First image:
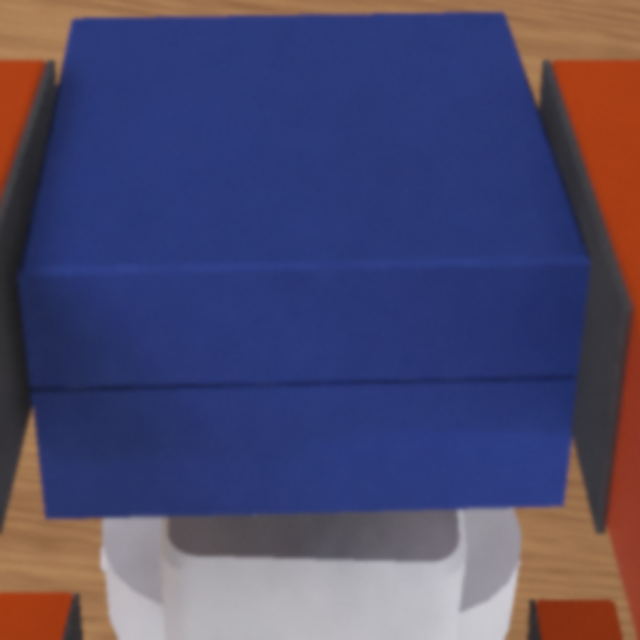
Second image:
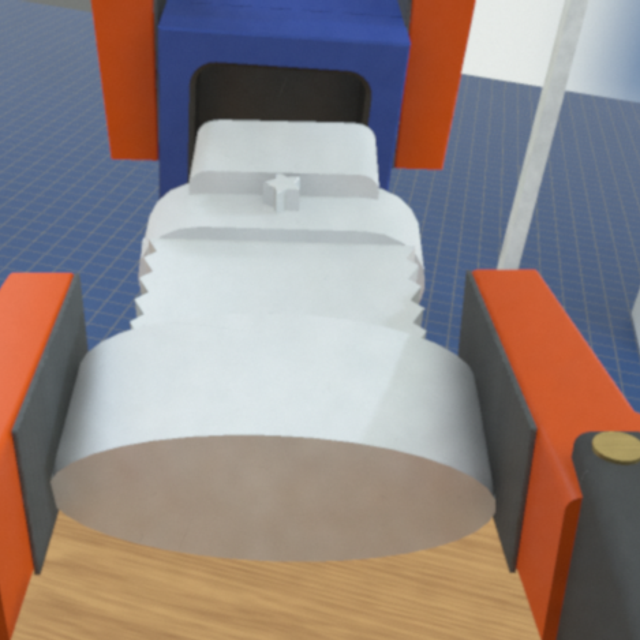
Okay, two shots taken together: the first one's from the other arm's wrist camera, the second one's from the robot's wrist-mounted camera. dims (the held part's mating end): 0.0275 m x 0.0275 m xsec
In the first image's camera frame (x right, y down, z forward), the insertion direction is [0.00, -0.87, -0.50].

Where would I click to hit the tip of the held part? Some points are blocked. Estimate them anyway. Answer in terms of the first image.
(314,445)
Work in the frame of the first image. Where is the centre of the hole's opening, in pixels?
(296,353)
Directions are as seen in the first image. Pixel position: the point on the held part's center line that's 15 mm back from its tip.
(311,545)
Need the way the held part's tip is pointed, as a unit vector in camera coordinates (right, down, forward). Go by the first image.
[0.02, -0.80, -0.60]
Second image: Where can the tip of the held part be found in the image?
(285,192)
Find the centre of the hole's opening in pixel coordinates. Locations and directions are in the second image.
(276,151)
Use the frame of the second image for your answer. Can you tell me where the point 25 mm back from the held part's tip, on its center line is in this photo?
(280,291)
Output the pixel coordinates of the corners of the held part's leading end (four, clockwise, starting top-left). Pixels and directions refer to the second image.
(202,119), (371,123), (359,257), (208,253)
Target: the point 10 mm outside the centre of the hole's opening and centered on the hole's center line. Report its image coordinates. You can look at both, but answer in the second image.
(275,177)
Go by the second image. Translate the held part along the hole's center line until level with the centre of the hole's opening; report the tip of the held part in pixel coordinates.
(285,159)
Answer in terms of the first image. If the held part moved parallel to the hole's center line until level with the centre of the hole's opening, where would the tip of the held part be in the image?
(315,343)
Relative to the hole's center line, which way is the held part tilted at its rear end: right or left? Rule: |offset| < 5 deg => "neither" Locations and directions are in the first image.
neither
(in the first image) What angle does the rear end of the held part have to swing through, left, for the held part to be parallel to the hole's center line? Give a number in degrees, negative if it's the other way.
-1
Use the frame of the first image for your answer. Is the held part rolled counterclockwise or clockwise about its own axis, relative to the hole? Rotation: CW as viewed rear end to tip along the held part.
Counterclockwise
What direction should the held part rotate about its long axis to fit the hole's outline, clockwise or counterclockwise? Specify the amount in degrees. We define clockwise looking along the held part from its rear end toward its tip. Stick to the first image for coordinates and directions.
3 deg clockwise
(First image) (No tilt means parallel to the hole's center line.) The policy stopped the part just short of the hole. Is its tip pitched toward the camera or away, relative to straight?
Its tip is pitched toward the camera.
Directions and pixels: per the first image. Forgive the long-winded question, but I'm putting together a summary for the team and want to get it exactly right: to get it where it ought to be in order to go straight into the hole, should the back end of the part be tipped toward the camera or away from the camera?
Toward
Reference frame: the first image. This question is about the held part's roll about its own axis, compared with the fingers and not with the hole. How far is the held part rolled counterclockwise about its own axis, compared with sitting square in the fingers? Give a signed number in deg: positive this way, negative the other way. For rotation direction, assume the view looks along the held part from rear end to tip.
-1
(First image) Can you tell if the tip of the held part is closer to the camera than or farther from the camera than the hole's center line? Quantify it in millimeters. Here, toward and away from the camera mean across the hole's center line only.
1.5 mm farther
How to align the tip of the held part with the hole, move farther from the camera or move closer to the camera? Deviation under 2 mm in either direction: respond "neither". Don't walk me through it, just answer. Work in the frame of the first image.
neither
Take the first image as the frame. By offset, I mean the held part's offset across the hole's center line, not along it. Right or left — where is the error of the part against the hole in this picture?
Right
